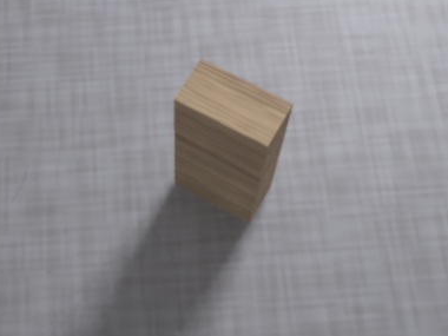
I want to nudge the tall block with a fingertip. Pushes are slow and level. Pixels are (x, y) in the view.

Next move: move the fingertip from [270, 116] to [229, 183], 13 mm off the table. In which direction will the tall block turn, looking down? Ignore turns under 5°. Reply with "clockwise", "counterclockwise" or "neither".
clockwise
